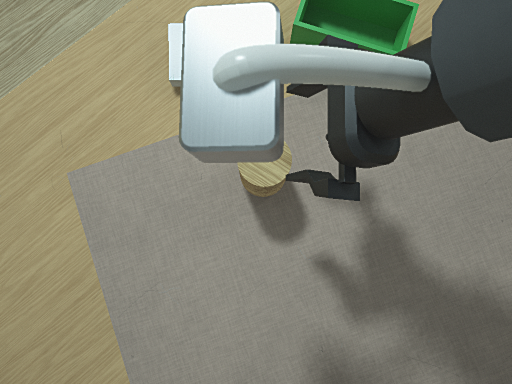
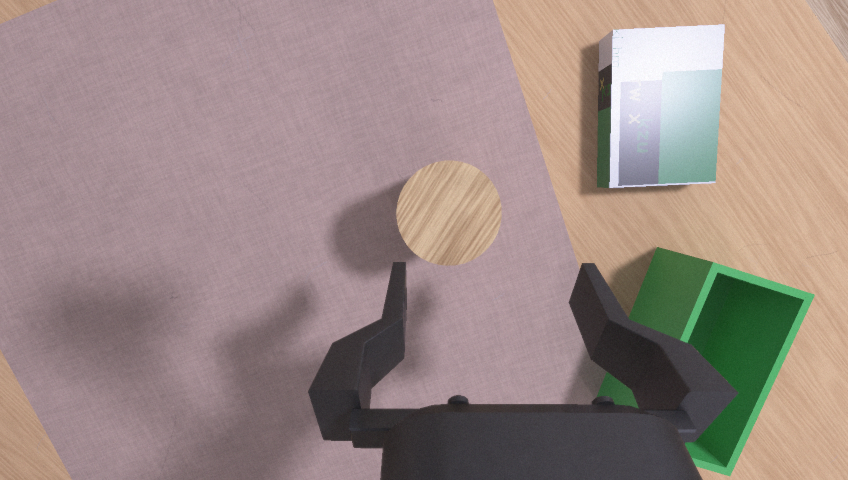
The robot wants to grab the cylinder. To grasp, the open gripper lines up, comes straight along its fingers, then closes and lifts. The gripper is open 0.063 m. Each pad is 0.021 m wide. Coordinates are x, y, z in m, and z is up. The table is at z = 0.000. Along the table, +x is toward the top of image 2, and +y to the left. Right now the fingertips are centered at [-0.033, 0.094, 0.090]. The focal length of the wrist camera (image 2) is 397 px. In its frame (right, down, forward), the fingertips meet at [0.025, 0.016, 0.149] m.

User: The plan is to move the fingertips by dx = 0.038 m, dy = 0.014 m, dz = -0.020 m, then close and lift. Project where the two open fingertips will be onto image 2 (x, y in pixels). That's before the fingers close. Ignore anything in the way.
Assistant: [372, 181] and [526, 182]

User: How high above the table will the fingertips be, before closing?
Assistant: 0.070 m

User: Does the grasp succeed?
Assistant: Yes.

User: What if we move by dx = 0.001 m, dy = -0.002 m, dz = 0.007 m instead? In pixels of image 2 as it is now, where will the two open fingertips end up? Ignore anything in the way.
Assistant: [412, 285] and [588, 286]

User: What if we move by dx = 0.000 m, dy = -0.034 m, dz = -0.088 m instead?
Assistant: [470, 245] and [575, 246]
